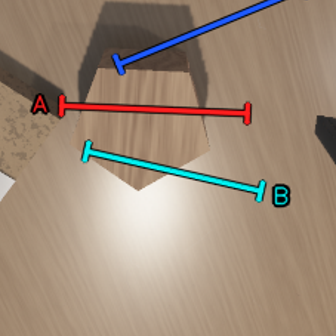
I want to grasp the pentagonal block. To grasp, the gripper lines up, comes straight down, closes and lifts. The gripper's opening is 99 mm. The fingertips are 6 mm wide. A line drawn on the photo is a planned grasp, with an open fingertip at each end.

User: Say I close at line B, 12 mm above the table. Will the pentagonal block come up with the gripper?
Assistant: No.
